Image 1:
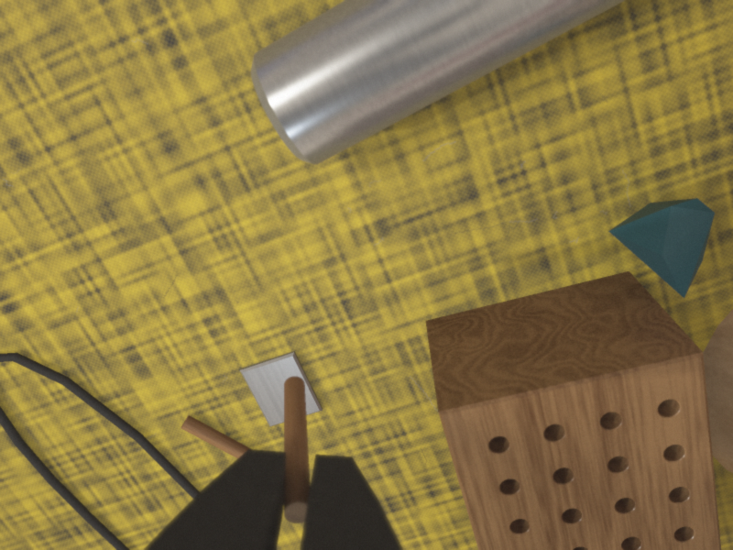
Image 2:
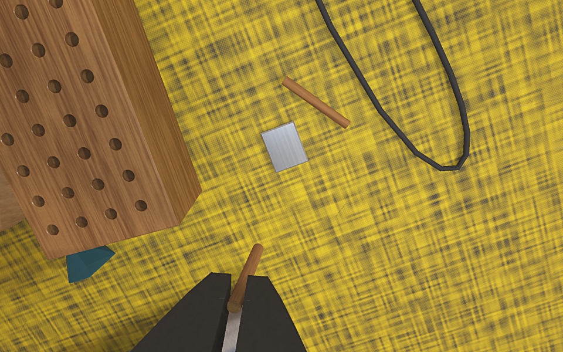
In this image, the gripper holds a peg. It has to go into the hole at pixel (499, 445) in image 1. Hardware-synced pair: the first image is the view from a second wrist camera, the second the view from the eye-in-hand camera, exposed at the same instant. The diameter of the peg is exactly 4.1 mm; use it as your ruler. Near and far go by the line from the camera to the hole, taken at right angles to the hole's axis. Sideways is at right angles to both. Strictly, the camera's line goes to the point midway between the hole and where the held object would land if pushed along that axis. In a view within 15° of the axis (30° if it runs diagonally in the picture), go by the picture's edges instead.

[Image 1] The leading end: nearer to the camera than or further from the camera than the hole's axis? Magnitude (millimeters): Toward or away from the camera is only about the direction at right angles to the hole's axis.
nearer, 17.9 mm

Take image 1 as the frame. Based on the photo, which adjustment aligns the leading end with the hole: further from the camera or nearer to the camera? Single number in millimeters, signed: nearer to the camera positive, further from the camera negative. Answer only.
-17.9

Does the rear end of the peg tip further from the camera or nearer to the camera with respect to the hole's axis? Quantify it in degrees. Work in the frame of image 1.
further, 1°

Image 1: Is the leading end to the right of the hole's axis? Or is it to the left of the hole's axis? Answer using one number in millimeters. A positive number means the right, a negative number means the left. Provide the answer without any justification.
-40.6

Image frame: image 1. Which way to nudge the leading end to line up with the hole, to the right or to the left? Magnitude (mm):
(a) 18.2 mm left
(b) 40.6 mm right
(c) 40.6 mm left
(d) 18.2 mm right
b

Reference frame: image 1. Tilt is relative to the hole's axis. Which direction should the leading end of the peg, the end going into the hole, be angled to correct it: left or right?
right

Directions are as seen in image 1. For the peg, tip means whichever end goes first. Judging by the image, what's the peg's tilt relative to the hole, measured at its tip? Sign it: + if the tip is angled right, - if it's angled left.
-8°
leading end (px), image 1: (294,384)
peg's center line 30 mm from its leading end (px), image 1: (297,494)
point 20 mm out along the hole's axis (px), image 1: (518,517)
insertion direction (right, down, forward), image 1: [0.02, -0.40, 0.92]
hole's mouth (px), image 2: (140,205)
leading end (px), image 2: (258,248)
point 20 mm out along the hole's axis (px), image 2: (115,229)
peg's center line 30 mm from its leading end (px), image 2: (237,298)
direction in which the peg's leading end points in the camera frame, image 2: [0.15, -0.27, 0.95]
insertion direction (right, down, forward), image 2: [0.01, -0.28, 0.96]
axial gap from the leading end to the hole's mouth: 1.9 mm
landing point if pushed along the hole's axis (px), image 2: (258,246)
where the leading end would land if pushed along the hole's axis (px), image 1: (295,379)
